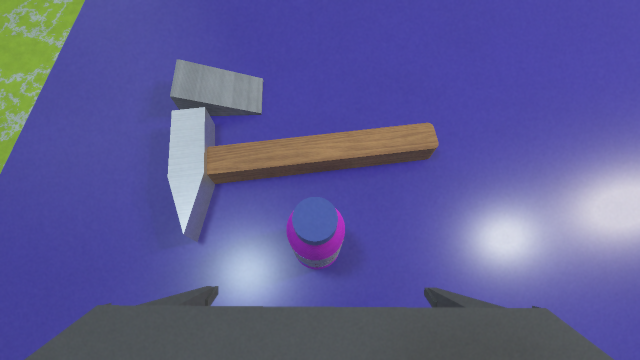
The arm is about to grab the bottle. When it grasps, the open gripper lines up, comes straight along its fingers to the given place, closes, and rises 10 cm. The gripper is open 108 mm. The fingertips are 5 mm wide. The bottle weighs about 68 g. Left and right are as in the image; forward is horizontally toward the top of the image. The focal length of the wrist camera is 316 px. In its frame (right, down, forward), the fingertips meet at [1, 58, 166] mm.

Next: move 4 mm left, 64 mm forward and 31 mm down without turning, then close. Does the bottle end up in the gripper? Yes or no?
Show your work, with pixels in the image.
Open fingertips: [238, 194] and [393, 195]
Their height above the table: 66 mm
Way in: clear.
The fingers overlap it by 25 mm from their tips.
Width at the pads: 24 mm
Once gripped, the pads press on it head-on.
Weight: about 68 g
Center of mass: [316, 235]
The pads can hold that.
Answer: Yes
